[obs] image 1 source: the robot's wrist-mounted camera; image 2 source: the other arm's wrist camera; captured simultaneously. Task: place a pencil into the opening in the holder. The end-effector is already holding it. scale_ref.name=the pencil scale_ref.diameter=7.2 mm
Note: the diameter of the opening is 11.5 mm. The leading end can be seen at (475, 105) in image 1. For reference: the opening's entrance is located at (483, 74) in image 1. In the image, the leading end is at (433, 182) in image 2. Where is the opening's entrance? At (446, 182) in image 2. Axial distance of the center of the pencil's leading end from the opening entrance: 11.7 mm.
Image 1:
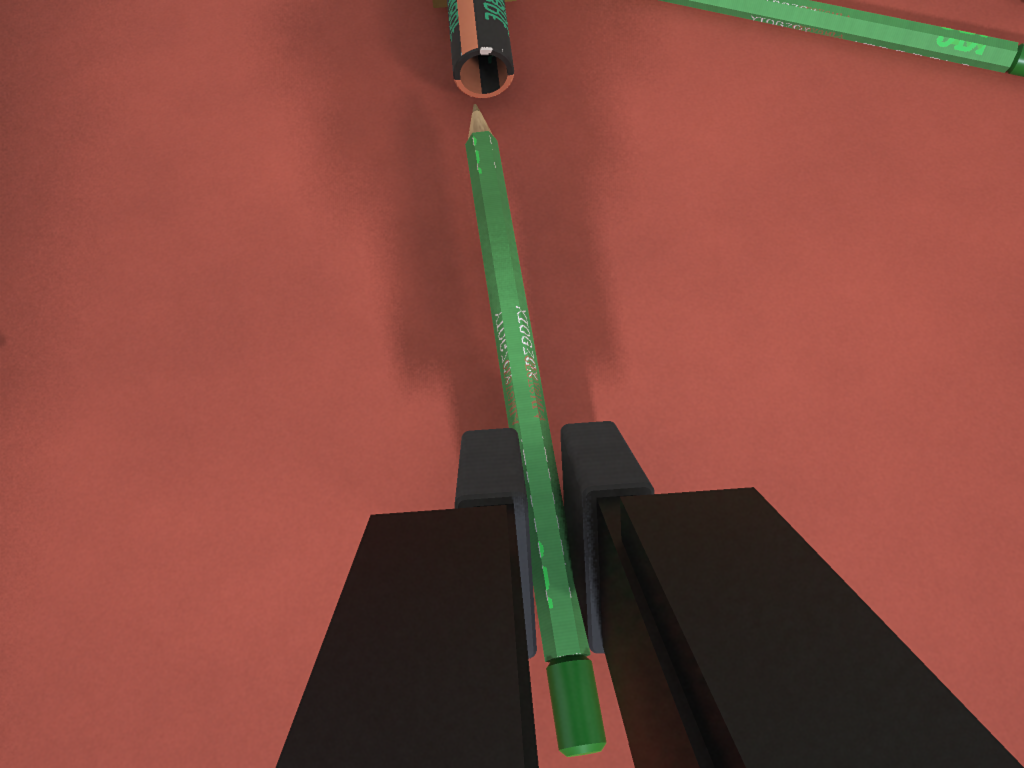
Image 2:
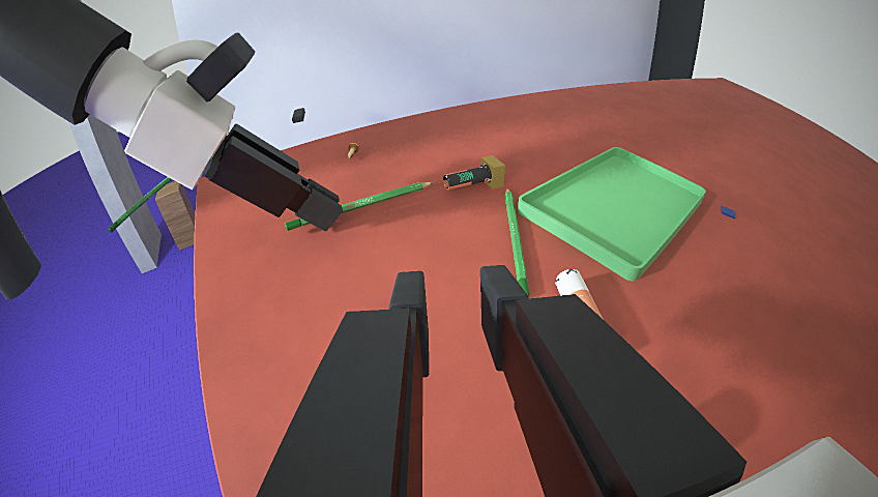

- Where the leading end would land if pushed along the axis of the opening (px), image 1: (471, 70)
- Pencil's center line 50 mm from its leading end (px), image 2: (381, 197)
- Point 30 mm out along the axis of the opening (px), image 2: (415, 190)
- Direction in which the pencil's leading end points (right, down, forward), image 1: [-0.14, -0.87, 0.47]

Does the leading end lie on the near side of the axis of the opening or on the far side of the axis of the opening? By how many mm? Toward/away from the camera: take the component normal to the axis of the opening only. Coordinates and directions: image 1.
Near side, 1.5 mm
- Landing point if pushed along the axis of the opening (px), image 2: (444, 179)

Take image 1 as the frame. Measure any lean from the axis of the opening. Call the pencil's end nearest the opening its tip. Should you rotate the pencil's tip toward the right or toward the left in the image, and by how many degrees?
Toward the right, 3°

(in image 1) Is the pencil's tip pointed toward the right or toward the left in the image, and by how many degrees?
Toward the left, 3°
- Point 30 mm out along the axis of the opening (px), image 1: (494, 167)
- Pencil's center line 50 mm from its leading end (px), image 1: (504, 280)

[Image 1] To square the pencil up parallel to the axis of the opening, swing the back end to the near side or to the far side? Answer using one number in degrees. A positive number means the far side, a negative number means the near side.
-1

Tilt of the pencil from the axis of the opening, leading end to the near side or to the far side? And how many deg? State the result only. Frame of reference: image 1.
Near side, 1 degree

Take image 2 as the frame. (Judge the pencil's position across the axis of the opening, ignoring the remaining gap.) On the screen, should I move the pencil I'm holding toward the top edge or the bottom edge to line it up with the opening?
bottom

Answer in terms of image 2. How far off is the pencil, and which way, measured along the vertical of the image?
2.7 mm toward the top
